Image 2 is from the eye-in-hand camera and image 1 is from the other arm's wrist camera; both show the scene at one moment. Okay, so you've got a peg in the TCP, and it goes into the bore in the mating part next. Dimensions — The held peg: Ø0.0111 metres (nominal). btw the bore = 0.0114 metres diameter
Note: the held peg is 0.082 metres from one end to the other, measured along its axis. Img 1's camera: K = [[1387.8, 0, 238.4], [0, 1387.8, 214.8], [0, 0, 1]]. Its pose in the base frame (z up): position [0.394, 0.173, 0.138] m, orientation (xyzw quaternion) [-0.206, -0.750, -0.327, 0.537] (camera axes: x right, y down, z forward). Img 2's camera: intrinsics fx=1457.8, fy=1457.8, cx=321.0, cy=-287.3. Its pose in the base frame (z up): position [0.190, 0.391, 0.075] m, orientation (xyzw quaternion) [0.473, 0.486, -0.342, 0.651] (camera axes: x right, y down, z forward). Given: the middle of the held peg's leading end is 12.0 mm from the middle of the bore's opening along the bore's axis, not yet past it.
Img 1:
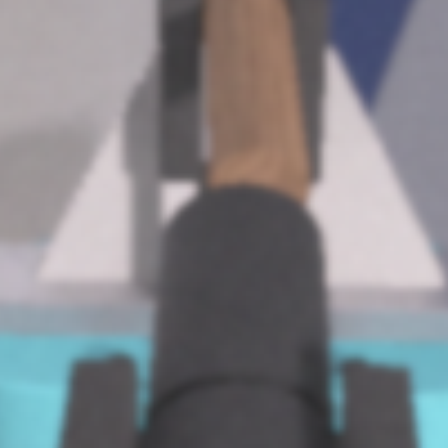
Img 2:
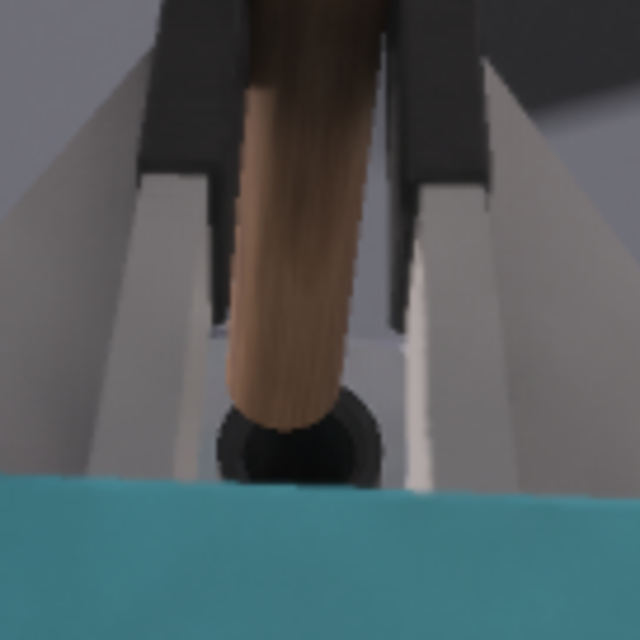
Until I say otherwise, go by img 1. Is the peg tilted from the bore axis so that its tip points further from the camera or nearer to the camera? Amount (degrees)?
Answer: 1° nearer

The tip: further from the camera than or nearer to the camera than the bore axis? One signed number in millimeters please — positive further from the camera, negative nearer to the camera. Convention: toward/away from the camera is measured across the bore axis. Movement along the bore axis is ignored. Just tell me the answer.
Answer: 1.2

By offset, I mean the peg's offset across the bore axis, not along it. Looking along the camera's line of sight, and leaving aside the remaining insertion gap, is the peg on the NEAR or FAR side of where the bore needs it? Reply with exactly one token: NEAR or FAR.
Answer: FAR

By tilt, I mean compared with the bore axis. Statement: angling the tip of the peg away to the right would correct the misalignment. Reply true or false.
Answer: false

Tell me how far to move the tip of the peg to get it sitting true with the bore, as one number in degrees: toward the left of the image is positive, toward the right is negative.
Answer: 3°

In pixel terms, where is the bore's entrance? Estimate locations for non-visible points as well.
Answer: (242, 250)

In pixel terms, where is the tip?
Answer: (260, 192)

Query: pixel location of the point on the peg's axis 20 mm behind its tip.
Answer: (252, 100)

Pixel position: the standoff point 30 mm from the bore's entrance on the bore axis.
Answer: (245, 97)

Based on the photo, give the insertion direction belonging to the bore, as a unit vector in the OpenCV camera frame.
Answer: [-0.01, 0.58, -0.81]

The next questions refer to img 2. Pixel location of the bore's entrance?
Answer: (299, 446)

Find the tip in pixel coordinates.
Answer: (283, 376)

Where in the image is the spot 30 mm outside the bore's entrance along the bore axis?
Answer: (307, 235)

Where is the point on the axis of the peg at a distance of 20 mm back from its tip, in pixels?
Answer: (297, 232)

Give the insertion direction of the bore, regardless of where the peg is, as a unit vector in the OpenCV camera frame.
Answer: [-0.03, 0.88, 0.47]

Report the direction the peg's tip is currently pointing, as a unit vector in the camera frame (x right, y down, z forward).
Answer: [-0.07, 0.87, 0.49]

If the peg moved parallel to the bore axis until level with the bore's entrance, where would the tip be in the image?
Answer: (281, 456)

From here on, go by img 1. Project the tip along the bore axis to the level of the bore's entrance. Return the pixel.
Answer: (260, 259)
